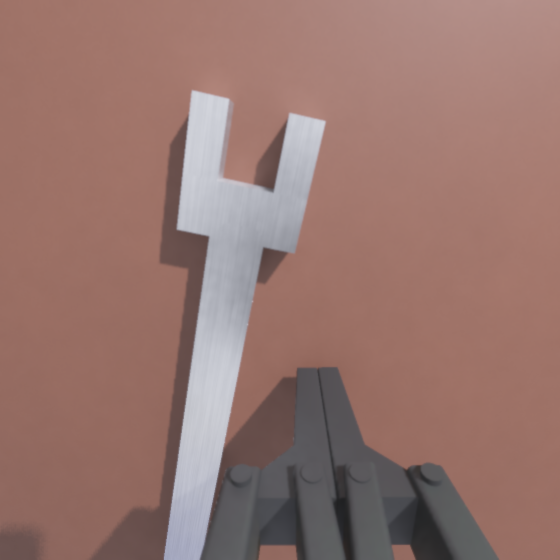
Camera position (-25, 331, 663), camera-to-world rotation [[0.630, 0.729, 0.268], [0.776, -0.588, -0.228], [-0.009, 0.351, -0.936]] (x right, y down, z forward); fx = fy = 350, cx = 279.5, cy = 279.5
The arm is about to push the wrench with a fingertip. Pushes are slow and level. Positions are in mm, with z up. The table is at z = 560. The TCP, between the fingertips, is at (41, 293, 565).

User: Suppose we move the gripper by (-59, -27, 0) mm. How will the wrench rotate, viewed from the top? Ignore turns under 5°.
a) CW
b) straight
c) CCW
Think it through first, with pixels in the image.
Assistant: The push goes from (317, 385) to (132, 308).
In the image, it goes mostly left.
The center of mass is at (215, 372).
The push's line passes above the center of mass.
Pushing left, above the center of mass, turns it counterclockwise.
Answer: c
